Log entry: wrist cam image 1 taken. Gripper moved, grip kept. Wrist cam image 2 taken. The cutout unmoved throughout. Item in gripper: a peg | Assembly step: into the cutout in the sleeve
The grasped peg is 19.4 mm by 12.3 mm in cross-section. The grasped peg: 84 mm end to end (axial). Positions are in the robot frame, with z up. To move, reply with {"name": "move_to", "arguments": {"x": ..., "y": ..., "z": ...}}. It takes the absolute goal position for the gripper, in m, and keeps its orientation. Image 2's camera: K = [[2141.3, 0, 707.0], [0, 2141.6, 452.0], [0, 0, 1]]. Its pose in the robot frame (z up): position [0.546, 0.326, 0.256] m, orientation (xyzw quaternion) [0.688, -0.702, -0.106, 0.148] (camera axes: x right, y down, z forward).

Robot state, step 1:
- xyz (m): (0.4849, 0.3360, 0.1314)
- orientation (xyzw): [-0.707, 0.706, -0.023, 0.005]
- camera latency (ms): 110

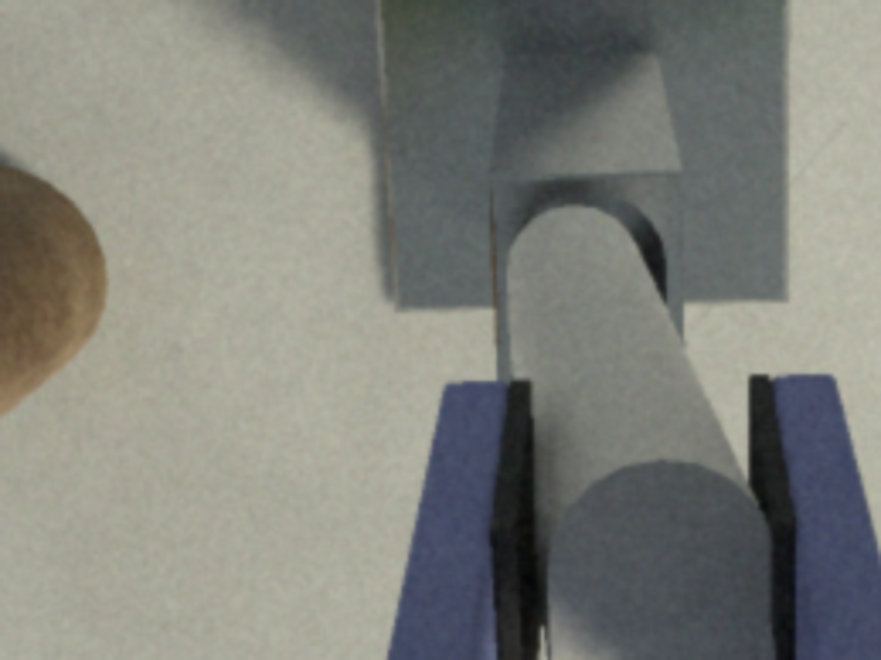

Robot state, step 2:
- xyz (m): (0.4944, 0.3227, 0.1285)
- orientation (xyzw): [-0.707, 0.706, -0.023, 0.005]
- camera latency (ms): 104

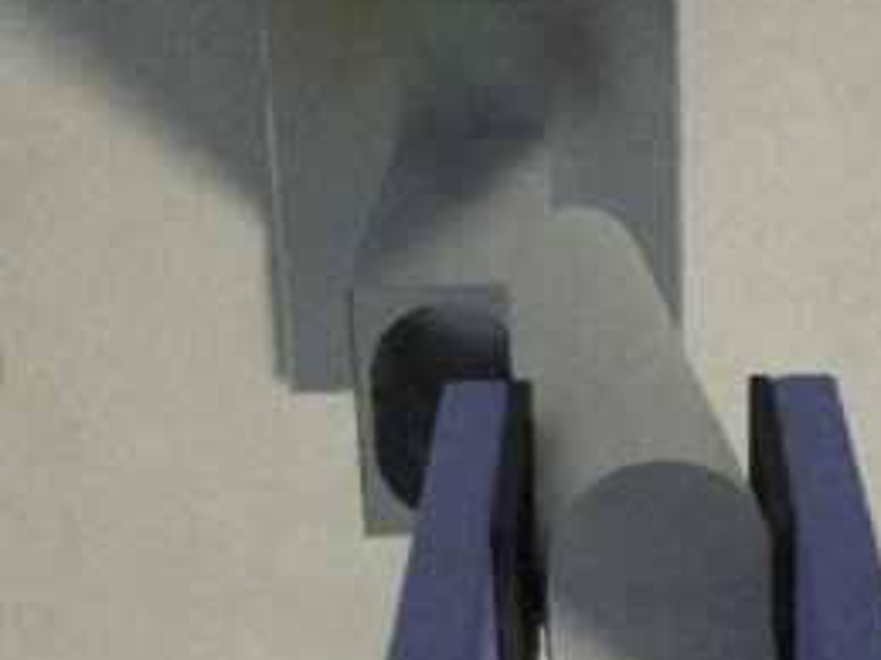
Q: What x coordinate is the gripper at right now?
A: 0.4944 m
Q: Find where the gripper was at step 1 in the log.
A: (0.4849, 0.3360, 0.1314)
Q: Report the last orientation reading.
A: [-0.707, 0.706, -0.023, 0.005]
